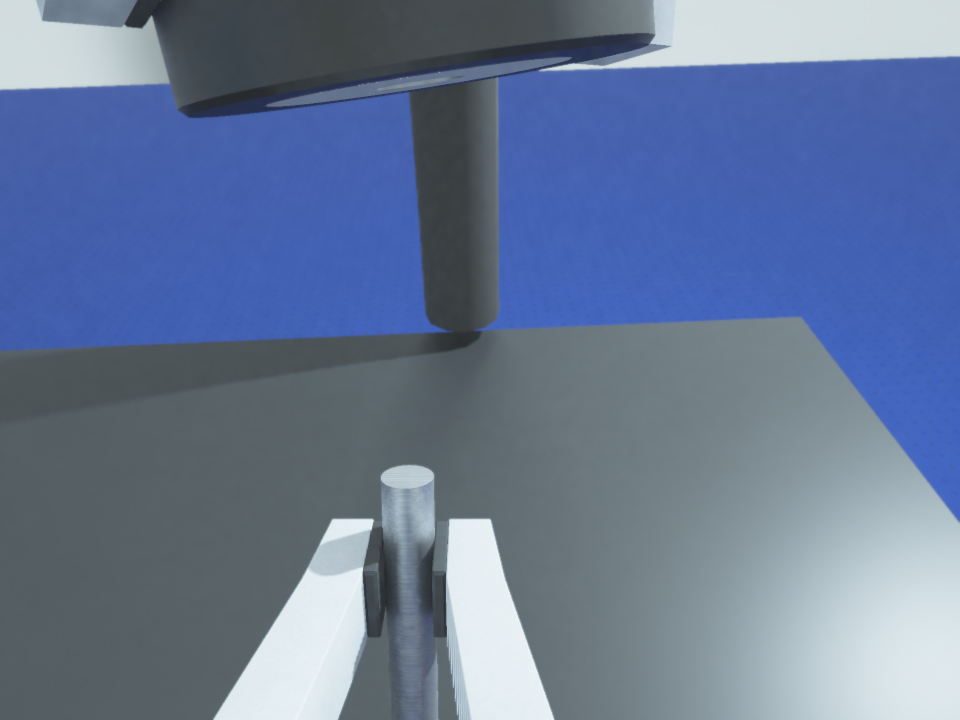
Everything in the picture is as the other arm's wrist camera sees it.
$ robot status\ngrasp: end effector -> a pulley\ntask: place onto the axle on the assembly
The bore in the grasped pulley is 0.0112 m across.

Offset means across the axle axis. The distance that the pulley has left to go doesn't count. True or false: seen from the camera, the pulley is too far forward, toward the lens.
True
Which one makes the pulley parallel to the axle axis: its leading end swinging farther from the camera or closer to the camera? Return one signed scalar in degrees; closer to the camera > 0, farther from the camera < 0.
1
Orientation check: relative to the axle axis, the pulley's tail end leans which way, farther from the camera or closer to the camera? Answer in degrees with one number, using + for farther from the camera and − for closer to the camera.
-1
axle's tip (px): (407, 476)
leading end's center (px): (419, 83)
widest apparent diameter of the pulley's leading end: 480 px
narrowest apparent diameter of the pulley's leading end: 21 px
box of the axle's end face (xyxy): [380, 465, 433, 488]
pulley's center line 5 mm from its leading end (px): (412, 38)
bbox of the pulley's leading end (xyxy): [180, 42, 654, 118]
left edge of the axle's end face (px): (380, 477)
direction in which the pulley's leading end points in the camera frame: [0.15, 0.94, 0.32]
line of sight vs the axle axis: 64 degrees
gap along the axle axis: 60.8 mm
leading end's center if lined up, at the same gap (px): (395, 92)
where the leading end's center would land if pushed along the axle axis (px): (429, 535)
